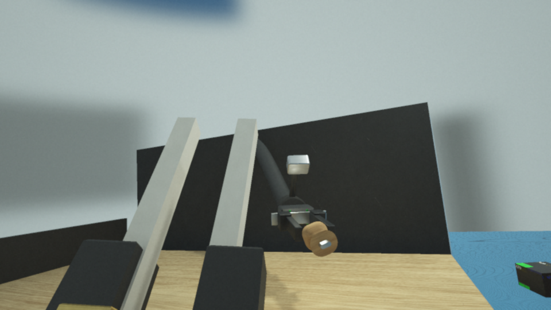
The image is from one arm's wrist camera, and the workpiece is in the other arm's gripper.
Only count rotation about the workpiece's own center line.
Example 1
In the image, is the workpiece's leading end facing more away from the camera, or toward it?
Toward
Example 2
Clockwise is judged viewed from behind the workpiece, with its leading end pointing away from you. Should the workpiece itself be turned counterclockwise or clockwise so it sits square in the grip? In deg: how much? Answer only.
Counterclockwise, 20°
